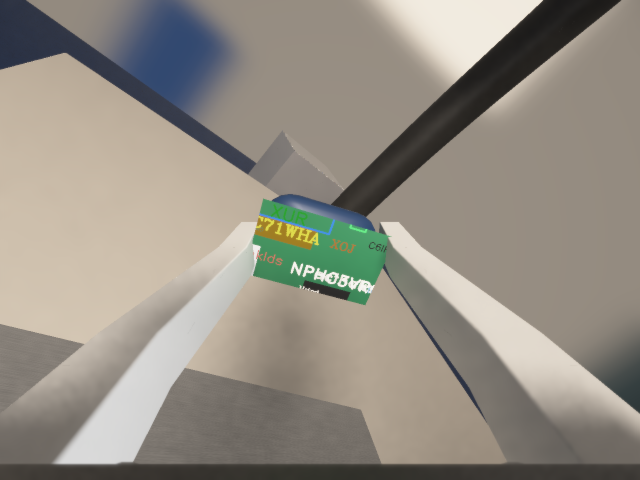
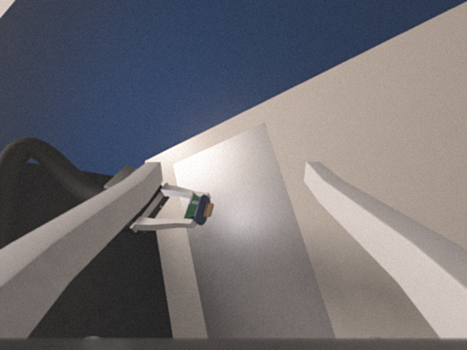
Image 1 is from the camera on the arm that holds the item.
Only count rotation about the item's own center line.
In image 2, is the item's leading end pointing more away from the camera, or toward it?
Toward

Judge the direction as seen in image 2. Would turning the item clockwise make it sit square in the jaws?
Yes
